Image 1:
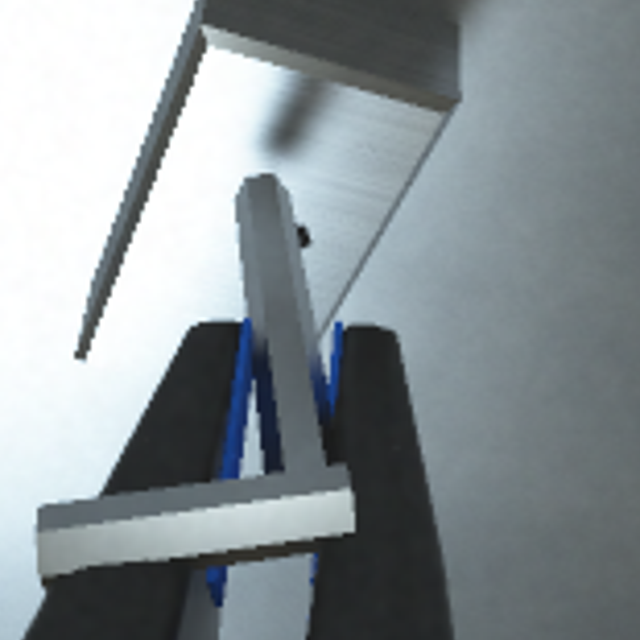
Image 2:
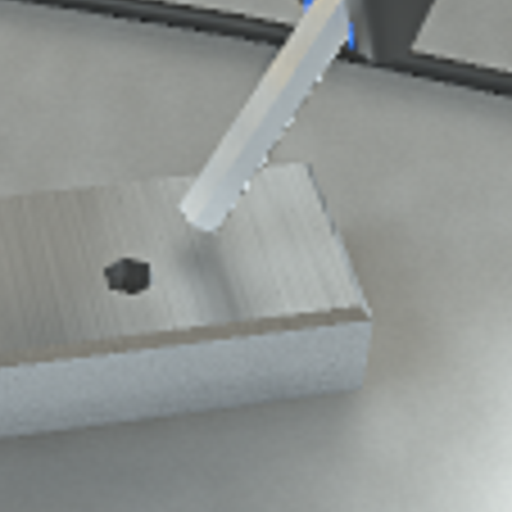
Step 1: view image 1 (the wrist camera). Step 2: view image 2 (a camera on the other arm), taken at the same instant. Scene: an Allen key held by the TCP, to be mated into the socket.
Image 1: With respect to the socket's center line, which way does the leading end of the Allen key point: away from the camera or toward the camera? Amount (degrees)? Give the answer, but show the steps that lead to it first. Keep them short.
If it were straight, the Allen key would be seen about 49° from end-on
It's seen about 26° from end-on
Its rear end leans 49 - 26 = 23° toward the camera, so its leading end points away from the camera
So: away, 23°

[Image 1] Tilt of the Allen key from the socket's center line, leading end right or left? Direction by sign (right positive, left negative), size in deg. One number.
-7

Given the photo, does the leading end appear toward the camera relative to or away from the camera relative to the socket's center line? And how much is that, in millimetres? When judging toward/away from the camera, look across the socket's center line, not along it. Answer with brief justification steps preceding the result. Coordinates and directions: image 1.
Image 1: leading end at (261, 194), socket at (285, 237)
Image 2: leading end at (199, 216), socket at (129, 276)
Let g be the gap along the axis, d the offset away from image 1's camera, and s the offset to the right in image 1
s ≈ -2.9 mm
In image 1 it looks -4.0 mm out along the axis: 0.77 g + 0.64 d + 0.01 s = -4.0
In image 2 it looks 6.8 mm out along the axis: 0.71 g - 0.31 d - 0.63 s = 6.8
Solving: g = 2.8 mm, d = -9.6 mm
So: toward, 9.6 mm

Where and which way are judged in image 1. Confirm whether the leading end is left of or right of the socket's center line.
left

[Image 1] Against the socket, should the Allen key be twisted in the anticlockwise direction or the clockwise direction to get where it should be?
clockwise

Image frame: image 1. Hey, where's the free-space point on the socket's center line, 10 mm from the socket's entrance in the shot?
(277, 313)

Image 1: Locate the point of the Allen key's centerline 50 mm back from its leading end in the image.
(309, 511)

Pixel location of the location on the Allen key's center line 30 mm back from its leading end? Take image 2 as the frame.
(335, 12)

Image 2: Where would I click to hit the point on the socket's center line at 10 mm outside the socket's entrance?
(132, 208)

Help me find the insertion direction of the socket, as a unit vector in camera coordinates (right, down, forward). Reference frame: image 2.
[0.00, 0.72, 0.69]

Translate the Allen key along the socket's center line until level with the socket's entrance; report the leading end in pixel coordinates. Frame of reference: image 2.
(198, 235)

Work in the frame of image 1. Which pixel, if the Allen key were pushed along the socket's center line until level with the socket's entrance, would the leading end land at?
(264, 174)
